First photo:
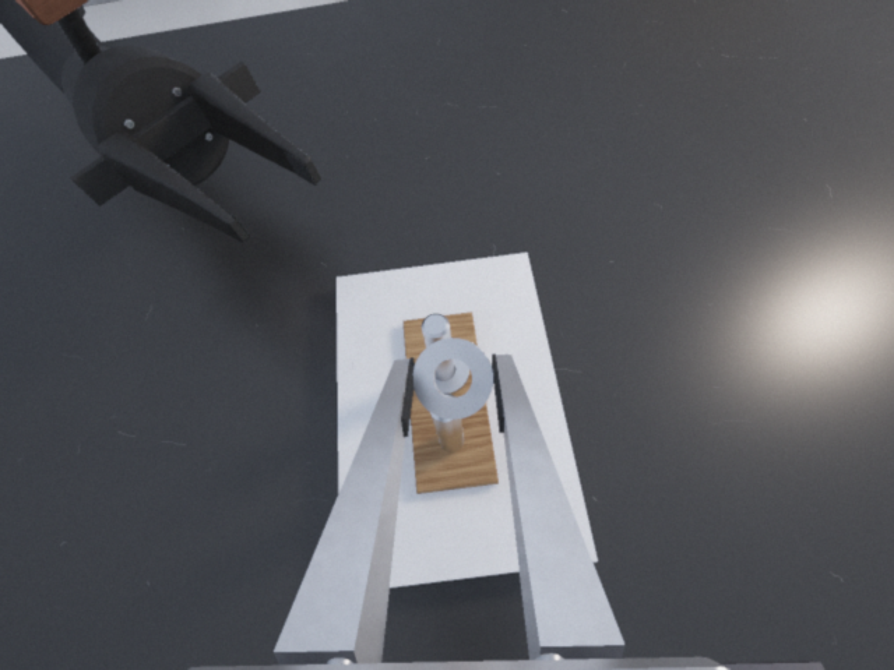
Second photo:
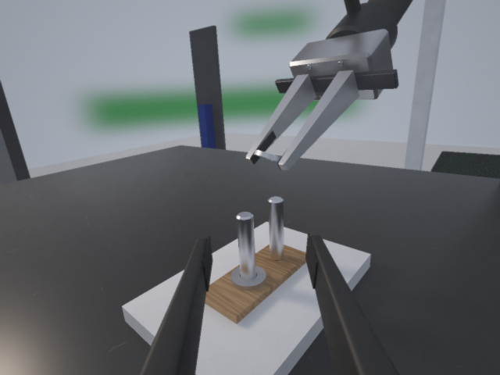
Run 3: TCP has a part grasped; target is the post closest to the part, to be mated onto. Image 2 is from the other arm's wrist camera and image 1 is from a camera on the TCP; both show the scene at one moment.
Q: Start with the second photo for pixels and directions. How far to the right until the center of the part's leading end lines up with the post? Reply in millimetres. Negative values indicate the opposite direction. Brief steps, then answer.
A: Bottom at [270, 159], post at [275, 198]
Gap along the axis ≈ 34.3 mm
Pushed straight on, it lands at [271, 197]
Its miss has a component of 4.4 px to the left
Scale that way ≈ 1.12 px/mm
Offset = 4.4 / 1.12 = 3.9 mm
So: +3.9
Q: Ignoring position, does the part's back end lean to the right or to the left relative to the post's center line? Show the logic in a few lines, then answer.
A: Bottom at [270, 159]
10 mm back along its center line: [273, 148]
If it were straight, that would be at [269, 148]
The difference has a component of 4.0 px to the right
At about 1.17 px/mm, that's 4.0 / 1.17 = 3.4 mm
Its back end leans asin(3.4 / 10) = 20° that way, so its bottom points to the left
So: Right
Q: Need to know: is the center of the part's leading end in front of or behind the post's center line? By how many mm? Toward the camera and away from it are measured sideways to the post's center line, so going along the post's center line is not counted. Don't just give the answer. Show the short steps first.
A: The second photo: bottom at [270, 159], post at [275, 198]
The first photo: bottom at [453, 378], post at [444, 406]
Let g be the gap along the axis, d the offset away from the second photo's camera, and s the offset to the right in the second photo
s ≈ -3.9 mm
In the second photo it looks 33.6 mm out along the axis: 0.93 g + 0.36 d = 33.6
In the first photo it looks 9.5 mm out along the axis: 0.32 g - 0.81 d - 0.5 s = 9.5
Solving: g = 34.5 mm, d = 4.3 mm
So: Behind, 4.3 mm
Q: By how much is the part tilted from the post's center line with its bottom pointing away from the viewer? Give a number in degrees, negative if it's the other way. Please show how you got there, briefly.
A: If it were straight, the part would be seen about 77° from end-on
It's seen about 92° from end-on
Its back end leans 92 - 77 = 15° away from the viewer, so its bottom points toward the viewer
So: -15
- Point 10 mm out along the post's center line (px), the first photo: [442, 398]
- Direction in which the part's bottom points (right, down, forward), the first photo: [0.14, 0.04, 0.99]
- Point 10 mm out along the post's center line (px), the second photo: [275, 188]
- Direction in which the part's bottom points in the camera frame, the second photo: [-0.31, 0.95, 0.08]
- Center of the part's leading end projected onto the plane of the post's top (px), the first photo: [457, 407]
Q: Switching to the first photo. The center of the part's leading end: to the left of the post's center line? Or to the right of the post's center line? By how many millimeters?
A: Right, 5.7 mm
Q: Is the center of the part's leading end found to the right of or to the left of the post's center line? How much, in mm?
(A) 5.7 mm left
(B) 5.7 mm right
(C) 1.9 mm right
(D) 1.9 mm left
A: B
